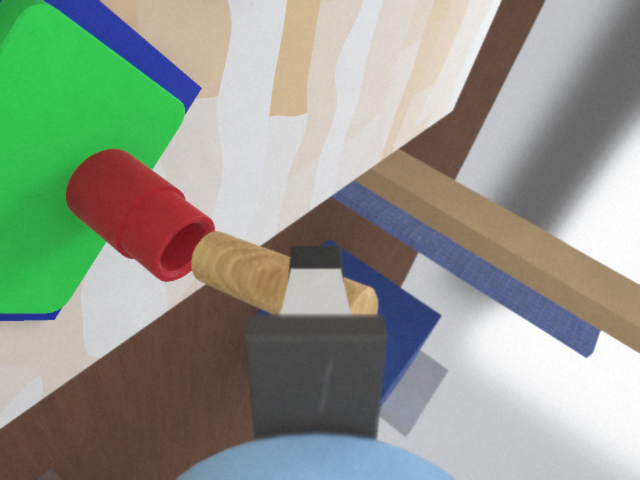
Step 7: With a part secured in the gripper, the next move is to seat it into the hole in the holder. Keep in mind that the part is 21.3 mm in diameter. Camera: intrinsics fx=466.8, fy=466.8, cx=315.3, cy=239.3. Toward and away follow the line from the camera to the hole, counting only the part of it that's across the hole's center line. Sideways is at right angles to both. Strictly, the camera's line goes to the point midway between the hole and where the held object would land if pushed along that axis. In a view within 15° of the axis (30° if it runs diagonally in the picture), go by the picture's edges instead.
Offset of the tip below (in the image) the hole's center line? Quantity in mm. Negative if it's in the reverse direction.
-3.6
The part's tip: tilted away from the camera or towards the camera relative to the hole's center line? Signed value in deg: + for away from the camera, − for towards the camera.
13
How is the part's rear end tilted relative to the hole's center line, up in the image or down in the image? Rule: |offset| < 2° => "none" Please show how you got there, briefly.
Tip at x=208, y=255
30 mm back along its center line: x=266, y=279
If it were straight, that would be at x=263, y=298
The difference has a component of 16.2 px up in the image
At about 2.7 px/mm, that's 16.2 / 2.7 = 6.0 mm
Its rear end leans asin(6.0 / 30) = 12° that way, so its tip points down in the image
So: Up
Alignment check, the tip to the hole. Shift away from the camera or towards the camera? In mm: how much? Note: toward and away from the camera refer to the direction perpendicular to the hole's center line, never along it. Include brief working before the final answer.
Tip at x=208, y=255, hole at x=186, y=249
Gap along the axis ≈ 14.1 mm
Pushed straight in, it lands at x=183, y=236
Its miss has a component of 10.7 px towards the camera
Scale that way ≈ 1.28 px/mm
Offset = 10.7 / 1.28 = 8.4 mm
So: Away, 8.4 mm
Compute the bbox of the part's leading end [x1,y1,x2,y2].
[191, 234, 223, 275]
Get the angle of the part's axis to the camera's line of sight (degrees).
50°
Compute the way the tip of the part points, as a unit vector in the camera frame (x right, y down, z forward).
[-0.83, -0.28, 0.48]
